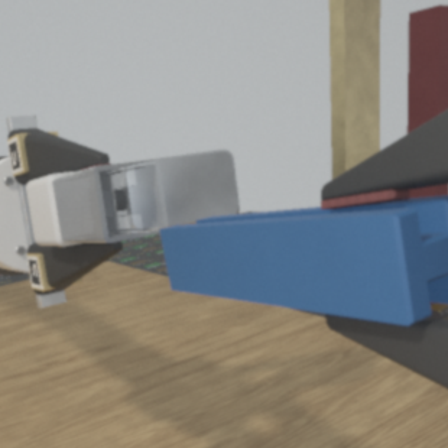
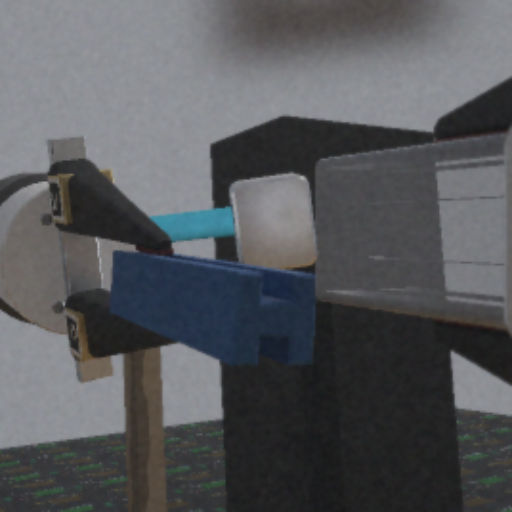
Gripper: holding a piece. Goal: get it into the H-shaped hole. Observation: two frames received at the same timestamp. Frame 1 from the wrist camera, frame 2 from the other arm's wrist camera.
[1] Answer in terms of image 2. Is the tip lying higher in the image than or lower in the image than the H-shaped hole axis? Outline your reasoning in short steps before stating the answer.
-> Tip at (277, 319), H-shaped hole at (370, 230)
Gap along the axis ≈ 20.0 mm
Pushed straight in, it lands at (342, 333)
Its miss has a component of 105.2 px down in the image
Scale that way ≈ 5.62 px/mm
Offset = 105.2 / 5.62 = 18.7 mm
=> lower
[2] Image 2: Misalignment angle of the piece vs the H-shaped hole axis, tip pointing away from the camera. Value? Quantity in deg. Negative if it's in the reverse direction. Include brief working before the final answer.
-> Tip at (277, 319)
50 mm back along its center line: (179, 292)
If it were straight, that would be at (169, 297)
The difference has a component of 9.4 px away from the camera
At about 3.35 px/mm, that's 9.4 / 3.35 = 2.8 mm
Its tail end leans asin(2.8 / 50) = 3° that way, so its tip points toward the camera
=> -3
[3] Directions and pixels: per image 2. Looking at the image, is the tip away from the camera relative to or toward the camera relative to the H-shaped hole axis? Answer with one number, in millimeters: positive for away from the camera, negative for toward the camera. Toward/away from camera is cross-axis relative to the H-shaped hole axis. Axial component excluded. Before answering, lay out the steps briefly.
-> Tip at (277, 319), H-shaped hole at (370, 230)
Gap along the axis ≈ 20.0 mm
Pushed straight in, it lands at (342, 333)
Its miss has a component of 19.1 px toward the camera
Scale that way ≈ 4.41 px/mm
Offset = 19.1 / 4.41 = 4.3 mm
=> -4.3
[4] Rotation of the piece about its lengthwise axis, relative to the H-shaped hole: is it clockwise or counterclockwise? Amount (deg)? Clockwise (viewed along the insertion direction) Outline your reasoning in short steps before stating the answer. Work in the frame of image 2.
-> Across its tip, its midline runs from (274, 362) to (280, 276)
Matched to the H-shaped hole, that would run from (276, 362) to (278, 276)
So it's rolled about 3° counterclockwise
=> counterclockwise, 3°
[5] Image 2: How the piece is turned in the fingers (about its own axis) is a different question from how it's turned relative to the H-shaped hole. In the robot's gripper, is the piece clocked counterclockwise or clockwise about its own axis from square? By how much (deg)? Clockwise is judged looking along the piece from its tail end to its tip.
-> counterclockwise, 12°
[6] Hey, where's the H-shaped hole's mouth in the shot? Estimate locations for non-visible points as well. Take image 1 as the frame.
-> (132, 200)
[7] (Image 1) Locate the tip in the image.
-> (190, 252)
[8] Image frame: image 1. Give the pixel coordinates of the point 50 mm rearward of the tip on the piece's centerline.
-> (309, 255)
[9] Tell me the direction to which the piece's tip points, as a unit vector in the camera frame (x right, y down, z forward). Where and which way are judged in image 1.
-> [-0.42, -0.02, 0.91]
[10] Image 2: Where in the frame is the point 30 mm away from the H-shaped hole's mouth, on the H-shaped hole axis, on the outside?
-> (275, 229)
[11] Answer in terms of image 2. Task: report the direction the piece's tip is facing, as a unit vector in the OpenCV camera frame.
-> [0.37, 0.02, -0.93]
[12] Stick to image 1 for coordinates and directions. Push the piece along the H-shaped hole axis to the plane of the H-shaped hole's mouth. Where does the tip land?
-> (156, 251)
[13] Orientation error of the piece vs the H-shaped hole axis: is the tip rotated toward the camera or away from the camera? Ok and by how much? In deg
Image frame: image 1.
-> away, 4°
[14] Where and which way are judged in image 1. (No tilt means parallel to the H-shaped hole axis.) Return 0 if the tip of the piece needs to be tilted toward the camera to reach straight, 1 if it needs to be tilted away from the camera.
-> 0
